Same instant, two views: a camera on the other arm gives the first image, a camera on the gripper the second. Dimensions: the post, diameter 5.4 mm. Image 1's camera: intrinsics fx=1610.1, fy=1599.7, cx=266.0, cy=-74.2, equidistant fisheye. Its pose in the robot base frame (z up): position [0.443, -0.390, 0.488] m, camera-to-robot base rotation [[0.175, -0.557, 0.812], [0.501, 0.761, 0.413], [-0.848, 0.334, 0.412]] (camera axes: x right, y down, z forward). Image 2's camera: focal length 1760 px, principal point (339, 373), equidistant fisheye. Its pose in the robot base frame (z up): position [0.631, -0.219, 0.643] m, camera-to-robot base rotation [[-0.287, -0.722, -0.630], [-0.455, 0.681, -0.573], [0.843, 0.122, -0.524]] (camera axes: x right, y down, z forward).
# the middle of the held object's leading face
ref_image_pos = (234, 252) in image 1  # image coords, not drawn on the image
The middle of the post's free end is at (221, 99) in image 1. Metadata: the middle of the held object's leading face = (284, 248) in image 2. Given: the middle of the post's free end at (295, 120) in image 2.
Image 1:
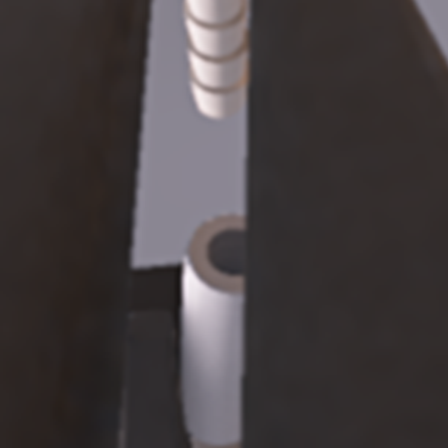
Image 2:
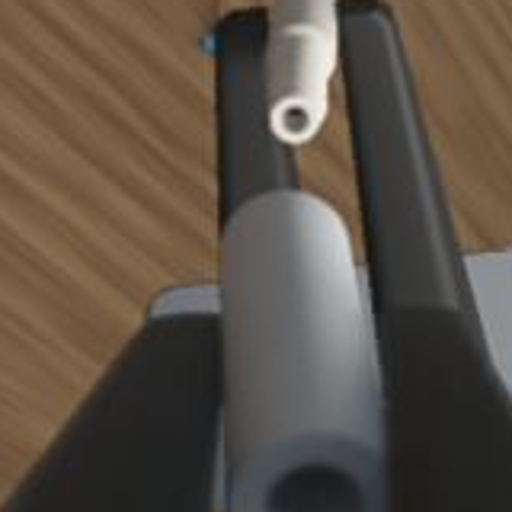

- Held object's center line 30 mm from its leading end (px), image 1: (222, 381)
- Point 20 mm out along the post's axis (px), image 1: (228, 215)
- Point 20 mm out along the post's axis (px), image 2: (288, 204)
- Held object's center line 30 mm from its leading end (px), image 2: (306, 440)
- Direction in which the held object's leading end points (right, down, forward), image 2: [-0.07, -0.45, 0.89]
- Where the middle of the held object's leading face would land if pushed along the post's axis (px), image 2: (293, 143)
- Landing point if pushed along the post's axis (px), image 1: (226, 118)
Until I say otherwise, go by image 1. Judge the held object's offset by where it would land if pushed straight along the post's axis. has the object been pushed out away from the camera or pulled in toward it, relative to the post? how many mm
pulled in toward the camera, 2.1 mm
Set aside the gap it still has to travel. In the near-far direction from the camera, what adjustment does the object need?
Move it farther from the camera.
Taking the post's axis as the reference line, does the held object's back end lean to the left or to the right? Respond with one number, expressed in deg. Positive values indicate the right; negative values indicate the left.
-5
